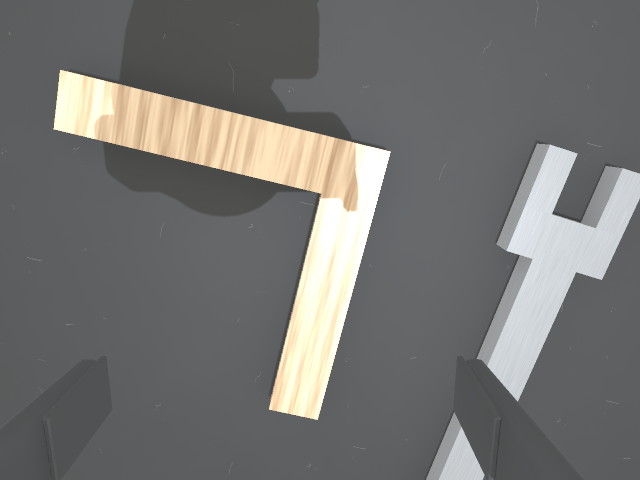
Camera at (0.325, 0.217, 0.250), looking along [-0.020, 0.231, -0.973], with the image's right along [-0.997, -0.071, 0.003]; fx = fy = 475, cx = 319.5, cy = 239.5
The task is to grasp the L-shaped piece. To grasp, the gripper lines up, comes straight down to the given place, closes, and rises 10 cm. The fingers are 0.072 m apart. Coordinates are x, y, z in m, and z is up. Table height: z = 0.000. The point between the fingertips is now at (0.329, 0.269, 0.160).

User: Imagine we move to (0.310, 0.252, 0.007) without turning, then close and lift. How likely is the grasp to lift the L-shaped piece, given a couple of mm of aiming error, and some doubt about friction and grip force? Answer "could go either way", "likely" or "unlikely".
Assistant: likely
